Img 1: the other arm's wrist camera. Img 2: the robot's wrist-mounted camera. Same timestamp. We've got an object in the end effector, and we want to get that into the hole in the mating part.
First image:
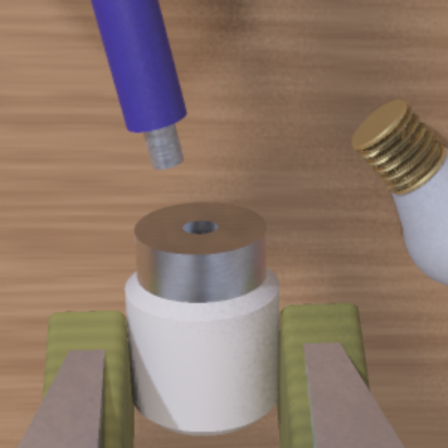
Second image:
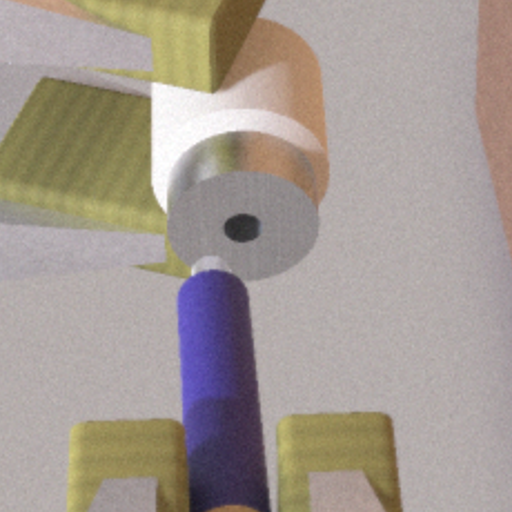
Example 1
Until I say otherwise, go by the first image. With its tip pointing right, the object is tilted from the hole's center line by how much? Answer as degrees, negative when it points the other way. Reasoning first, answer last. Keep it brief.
Tip at (168,163)
10 mm back along its center line: (145,76)
If it were straight, that would be at (164,74)
The difference has a component of 19.6 px left
At about 9.32 px/mm, that's 19.6 / 9.32 = 2.1 mm
Its tail end leans asin(2.1 / 10) = 12° that way, so its tip points right
Final answer: 12
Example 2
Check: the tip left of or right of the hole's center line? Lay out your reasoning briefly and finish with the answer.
Tip at (168,163), hole at (200,227)
Gap along the axis ≈ 9.3 mm
Pushed straight in, it lands at (171,239)
Its miss has a component of 29.1 px left
Scale that way ≈ 8.63 px/mm
Offset = 29.1 / 8.63 = 3.4 mm
Final answer: left
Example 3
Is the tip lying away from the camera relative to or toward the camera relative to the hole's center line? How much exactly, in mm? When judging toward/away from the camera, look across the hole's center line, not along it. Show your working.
The first image: tip at (168,163), hole at (200,227)
The second image: tip at (210,271), hole at (243,228)
Let g be the gap along the axis, d the offset away from the first image's camera, and s the offset to the right in the first image
s ≈ -3.4 mm
In the first image it looks 7.2 mm out along the axis: 0.92 g + 0.39 d = 7.2
In the second image it looks -3.3 mm across the axis (right is positive): 1.0 d = -3.3
Solving: g = 9.2 mm, d = -3.3 mm
Final answer: toward, 3.3 mm
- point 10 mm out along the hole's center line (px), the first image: (197,145)
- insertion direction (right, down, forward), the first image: [0.05, 0.87, 0.49]
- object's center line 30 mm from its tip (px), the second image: (225,464)
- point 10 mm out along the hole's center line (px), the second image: (245,299)
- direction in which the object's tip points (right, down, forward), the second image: [-0.02, -0.63, 0.78]
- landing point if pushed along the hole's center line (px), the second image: (209,205)
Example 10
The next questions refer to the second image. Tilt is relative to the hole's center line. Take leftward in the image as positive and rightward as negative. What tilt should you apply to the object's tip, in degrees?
-2°
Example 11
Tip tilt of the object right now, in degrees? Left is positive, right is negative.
+2°
